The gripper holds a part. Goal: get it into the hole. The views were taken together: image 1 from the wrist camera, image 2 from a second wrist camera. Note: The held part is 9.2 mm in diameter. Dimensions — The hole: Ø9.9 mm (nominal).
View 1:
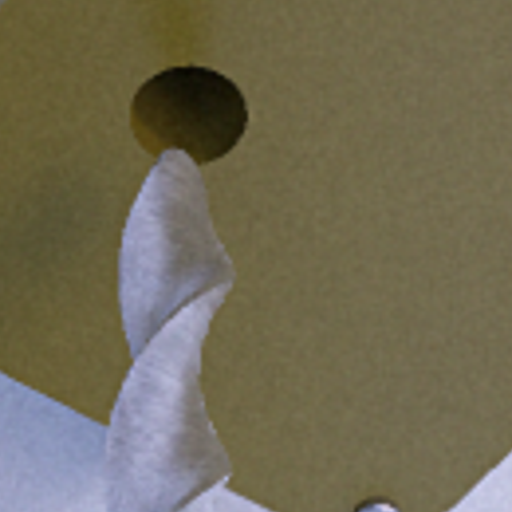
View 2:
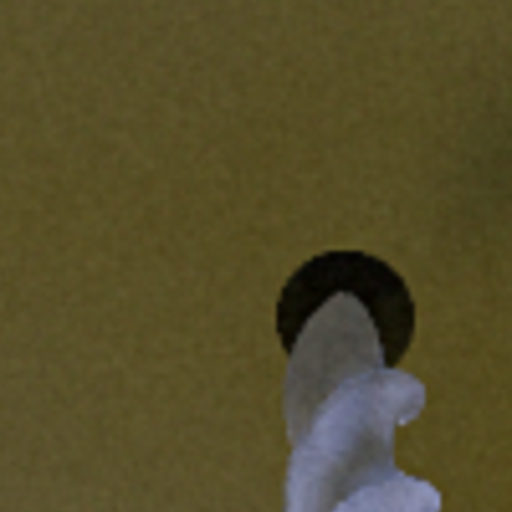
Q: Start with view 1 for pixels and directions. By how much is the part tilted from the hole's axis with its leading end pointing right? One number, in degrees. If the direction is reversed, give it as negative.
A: 2

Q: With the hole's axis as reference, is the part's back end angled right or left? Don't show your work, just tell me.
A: left

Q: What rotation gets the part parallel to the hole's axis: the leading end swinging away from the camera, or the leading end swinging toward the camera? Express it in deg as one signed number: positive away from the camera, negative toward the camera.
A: -1

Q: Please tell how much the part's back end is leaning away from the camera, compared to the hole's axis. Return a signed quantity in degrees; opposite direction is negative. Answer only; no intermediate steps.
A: -1
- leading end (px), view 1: (181, 196)
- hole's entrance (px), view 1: (188, 116)
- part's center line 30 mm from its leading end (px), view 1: (168, 437)
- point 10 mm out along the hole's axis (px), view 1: (189, 188)
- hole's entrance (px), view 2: (345, 318)
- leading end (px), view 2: (351, 357)
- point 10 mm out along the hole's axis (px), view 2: (342, 351)
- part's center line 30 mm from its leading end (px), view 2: (360, 488)
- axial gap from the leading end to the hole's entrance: 11.2 mm
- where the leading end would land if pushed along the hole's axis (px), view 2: (354, 320)
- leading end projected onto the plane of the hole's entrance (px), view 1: (180, 114)
